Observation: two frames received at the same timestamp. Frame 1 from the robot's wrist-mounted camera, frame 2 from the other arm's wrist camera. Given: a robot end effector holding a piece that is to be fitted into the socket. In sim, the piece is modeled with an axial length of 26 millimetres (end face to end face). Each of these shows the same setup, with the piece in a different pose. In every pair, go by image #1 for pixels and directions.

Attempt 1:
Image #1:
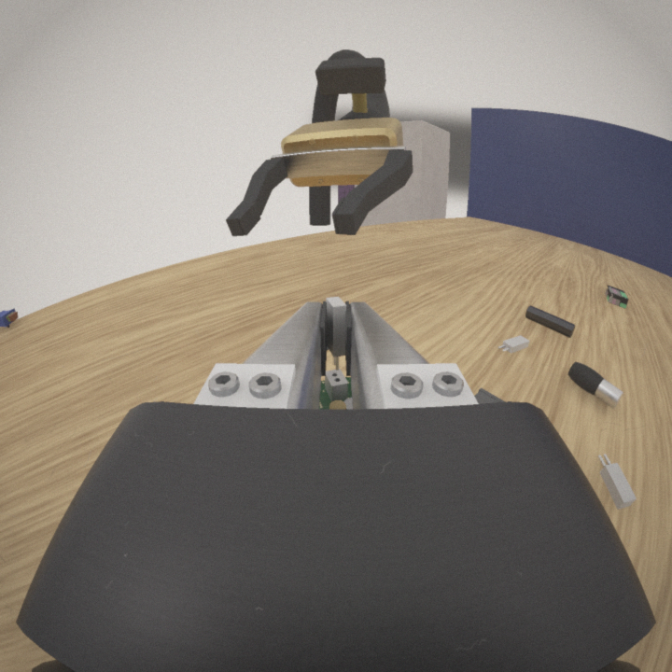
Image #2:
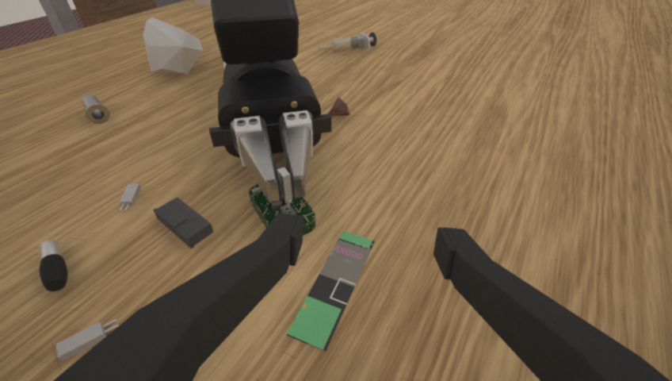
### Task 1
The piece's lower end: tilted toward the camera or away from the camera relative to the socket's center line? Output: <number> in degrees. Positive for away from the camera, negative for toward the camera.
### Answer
0
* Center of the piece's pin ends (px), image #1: (336, 366)

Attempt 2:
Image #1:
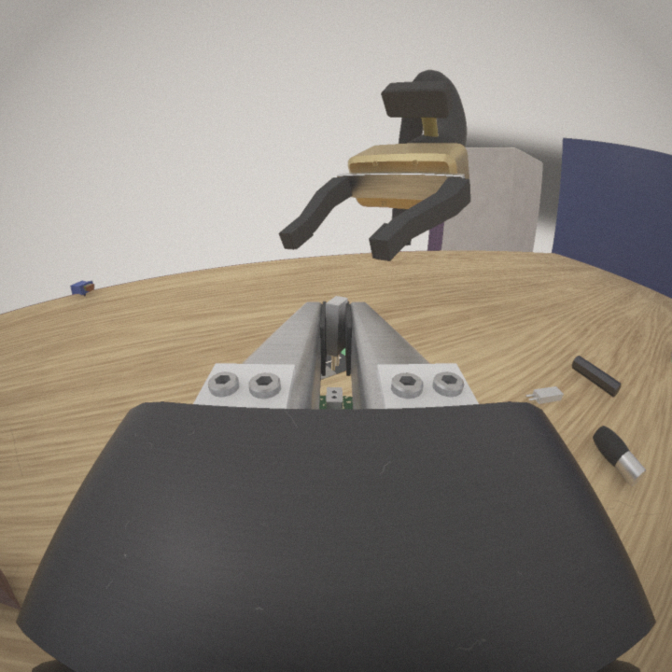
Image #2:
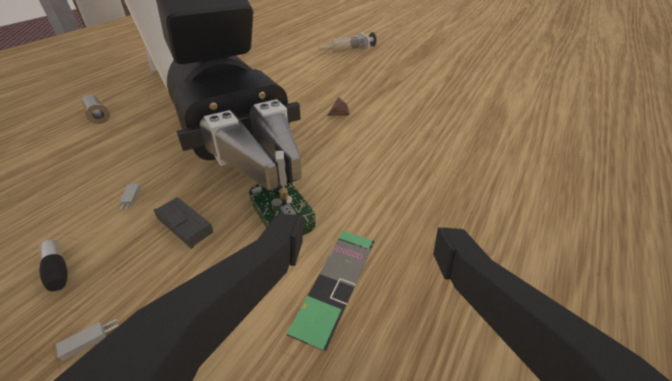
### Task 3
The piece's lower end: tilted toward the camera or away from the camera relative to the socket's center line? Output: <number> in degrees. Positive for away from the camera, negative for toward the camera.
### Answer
0
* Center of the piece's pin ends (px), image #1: (335, 367)

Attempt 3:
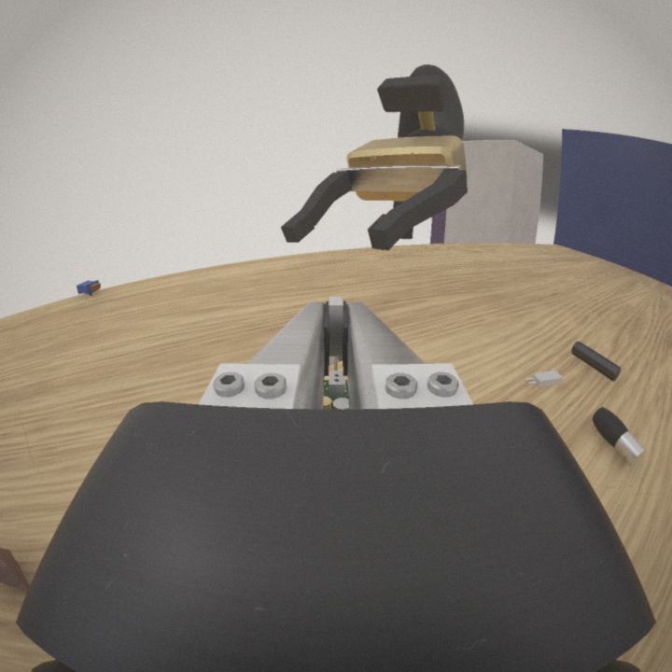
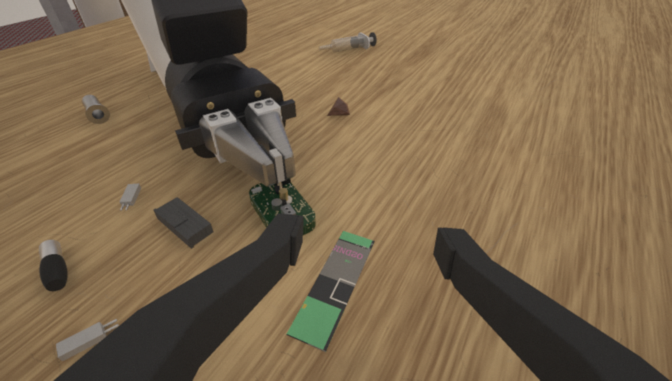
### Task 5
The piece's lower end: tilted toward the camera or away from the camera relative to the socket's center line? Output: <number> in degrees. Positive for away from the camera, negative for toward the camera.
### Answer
0
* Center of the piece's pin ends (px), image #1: (335, 367)

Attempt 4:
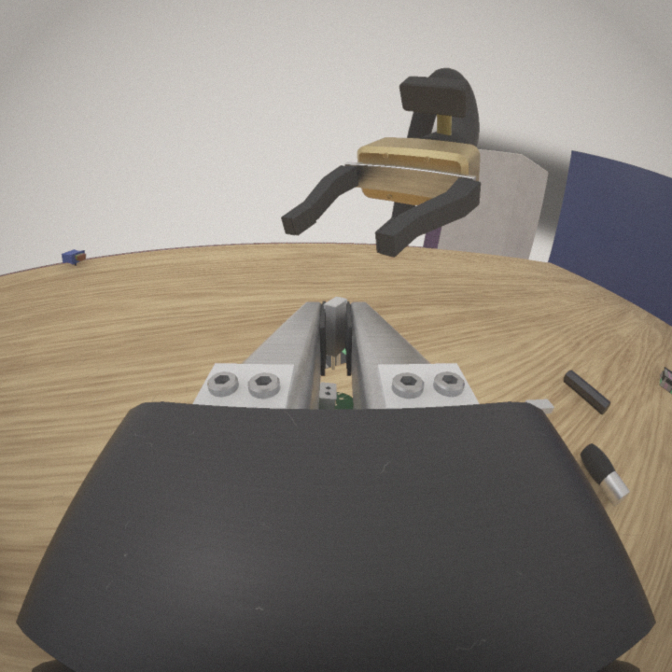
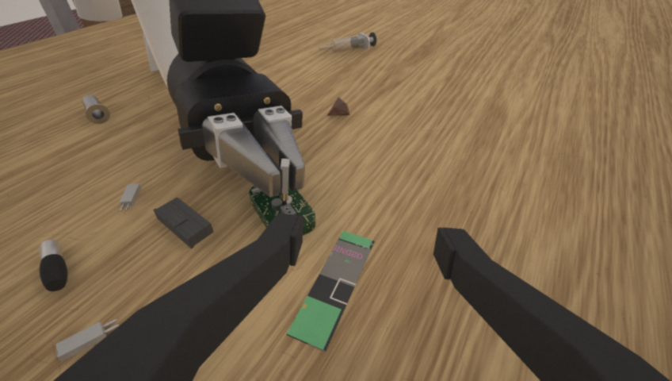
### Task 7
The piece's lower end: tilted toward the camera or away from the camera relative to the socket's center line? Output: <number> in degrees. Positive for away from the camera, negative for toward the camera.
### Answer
1
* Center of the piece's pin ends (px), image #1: (335, 366)

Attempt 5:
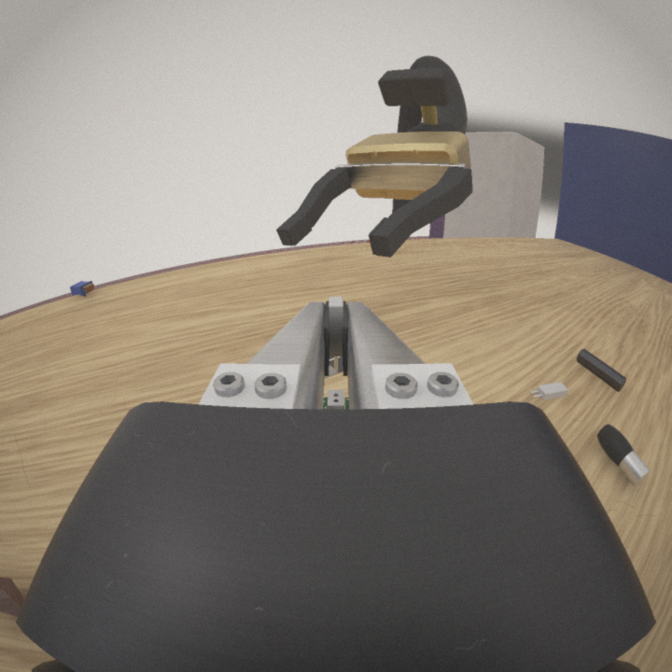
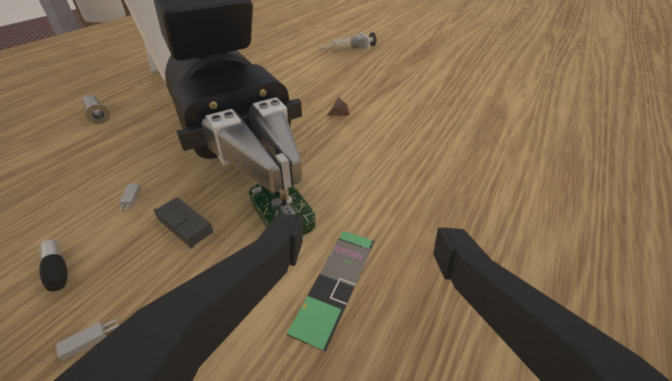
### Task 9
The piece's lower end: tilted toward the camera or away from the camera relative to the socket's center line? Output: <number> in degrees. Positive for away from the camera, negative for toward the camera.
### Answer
0
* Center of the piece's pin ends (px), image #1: (335, 366)

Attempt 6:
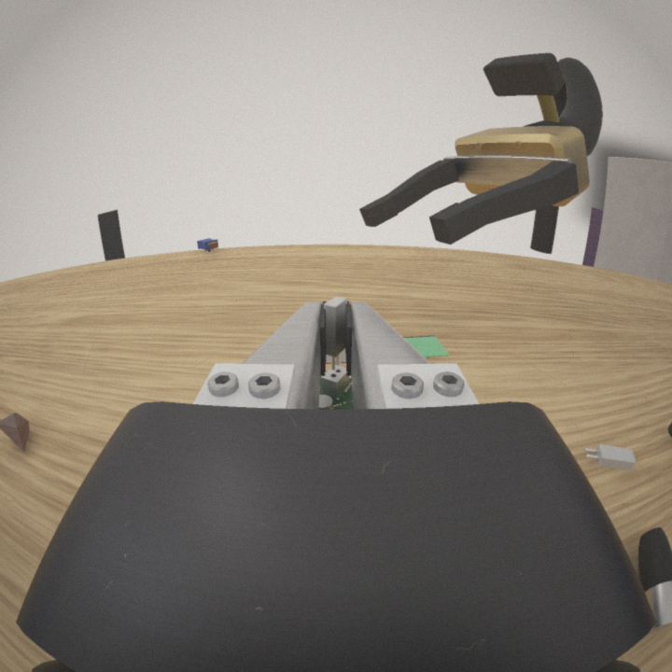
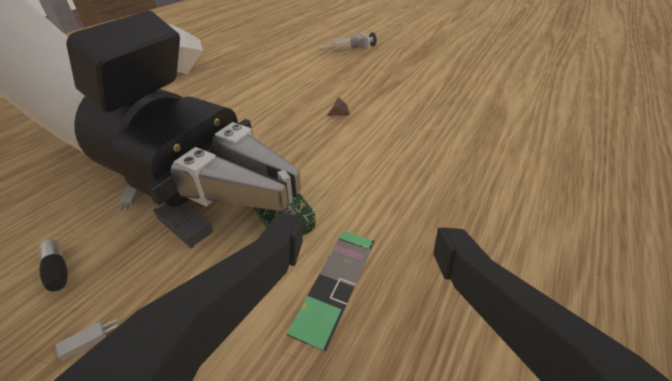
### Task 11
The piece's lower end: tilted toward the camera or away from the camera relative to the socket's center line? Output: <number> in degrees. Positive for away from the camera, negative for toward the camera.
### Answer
0
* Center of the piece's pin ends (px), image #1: (335, 366)
